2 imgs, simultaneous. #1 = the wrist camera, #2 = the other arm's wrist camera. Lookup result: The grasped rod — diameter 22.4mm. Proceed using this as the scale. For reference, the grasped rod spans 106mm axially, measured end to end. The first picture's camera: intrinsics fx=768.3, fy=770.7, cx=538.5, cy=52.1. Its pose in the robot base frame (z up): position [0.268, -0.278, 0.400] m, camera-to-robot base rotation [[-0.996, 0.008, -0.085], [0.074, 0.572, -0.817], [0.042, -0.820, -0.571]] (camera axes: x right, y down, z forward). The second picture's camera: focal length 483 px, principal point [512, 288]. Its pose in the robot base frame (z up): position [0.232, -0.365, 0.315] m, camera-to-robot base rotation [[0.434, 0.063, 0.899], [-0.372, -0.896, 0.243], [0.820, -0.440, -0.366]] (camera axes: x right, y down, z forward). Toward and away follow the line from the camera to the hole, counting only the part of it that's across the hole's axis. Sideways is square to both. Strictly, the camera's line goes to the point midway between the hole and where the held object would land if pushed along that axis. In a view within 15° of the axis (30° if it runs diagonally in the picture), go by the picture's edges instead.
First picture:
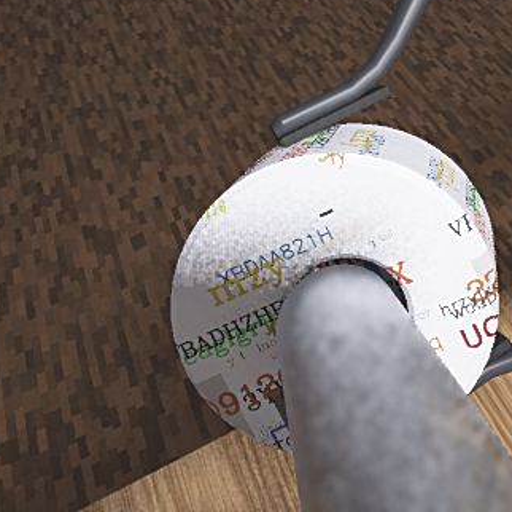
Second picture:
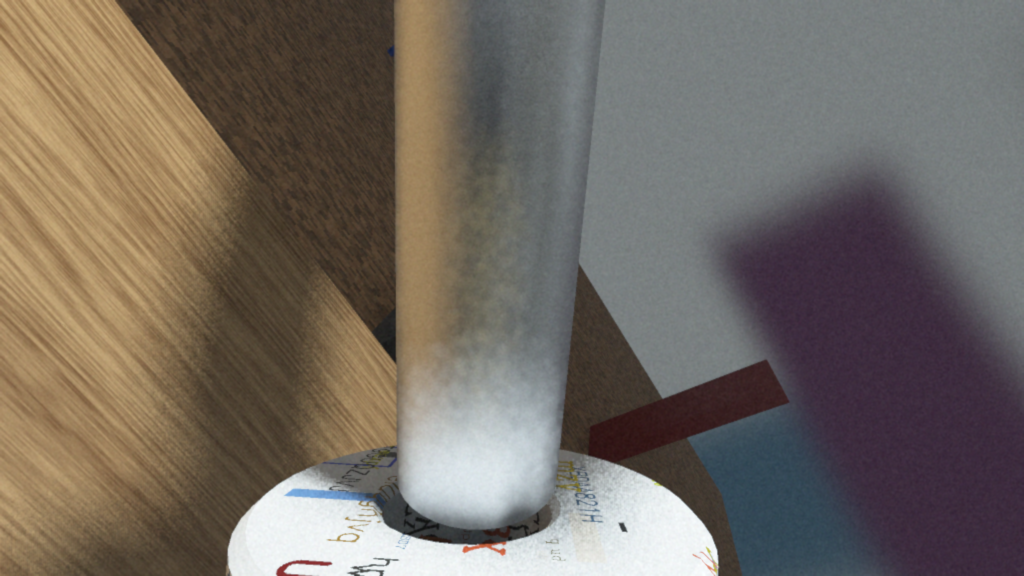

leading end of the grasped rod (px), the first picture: [338, 324]
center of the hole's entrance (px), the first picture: [346, 318]
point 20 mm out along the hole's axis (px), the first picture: [327, 374]
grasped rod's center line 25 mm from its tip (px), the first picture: [357, 371]
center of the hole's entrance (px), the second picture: [468, 500]
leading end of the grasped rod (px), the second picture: [477, 469]
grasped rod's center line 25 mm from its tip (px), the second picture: [485, 302]
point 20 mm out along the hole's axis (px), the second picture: [475, 357]
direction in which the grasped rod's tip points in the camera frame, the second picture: [-0.06, 0.96, 0.28]
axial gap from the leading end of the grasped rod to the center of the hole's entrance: 0.0042 m
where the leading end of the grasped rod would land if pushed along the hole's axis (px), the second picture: [476, 499]
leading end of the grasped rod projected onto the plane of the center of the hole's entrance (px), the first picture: [342, 314]
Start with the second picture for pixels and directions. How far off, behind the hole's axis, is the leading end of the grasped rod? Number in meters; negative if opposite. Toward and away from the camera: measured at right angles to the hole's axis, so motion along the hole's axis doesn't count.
+0.0003
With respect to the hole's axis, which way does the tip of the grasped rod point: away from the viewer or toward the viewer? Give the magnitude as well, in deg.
18.9° away
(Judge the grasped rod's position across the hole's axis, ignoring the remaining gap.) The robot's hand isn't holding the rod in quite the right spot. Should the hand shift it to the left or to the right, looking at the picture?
It should shift it to the left.
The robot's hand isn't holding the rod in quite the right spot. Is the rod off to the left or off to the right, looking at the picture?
It's off to the right.
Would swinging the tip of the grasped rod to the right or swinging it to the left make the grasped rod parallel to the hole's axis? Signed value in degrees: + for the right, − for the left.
-0.2
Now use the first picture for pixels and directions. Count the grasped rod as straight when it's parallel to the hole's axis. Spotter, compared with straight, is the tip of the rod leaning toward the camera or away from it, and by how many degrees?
Away from the camera, 14.4°
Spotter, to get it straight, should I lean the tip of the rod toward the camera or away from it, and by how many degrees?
Toward the camera, 14.4°
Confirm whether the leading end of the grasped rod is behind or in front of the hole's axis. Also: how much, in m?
0.0005 m in front
